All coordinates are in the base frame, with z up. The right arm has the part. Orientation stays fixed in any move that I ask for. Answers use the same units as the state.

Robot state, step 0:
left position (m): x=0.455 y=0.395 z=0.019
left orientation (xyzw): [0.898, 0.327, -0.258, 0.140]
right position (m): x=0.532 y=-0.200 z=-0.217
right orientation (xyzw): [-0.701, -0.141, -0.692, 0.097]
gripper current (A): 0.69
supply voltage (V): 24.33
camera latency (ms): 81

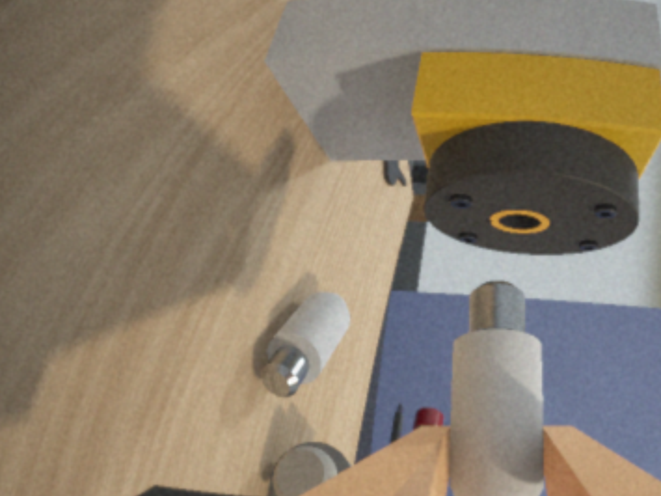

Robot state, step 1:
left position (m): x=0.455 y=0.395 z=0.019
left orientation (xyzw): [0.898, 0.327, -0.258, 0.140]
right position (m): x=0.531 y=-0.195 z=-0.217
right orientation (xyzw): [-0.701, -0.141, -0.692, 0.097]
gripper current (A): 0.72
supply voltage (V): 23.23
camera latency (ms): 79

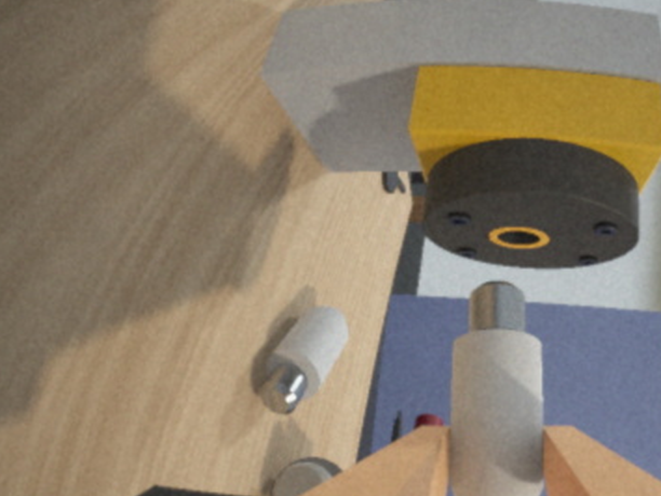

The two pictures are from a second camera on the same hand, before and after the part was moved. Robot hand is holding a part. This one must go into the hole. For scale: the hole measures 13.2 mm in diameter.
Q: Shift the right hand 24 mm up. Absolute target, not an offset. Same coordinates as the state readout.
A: x=0.531 y=-0.195 z=-0.193
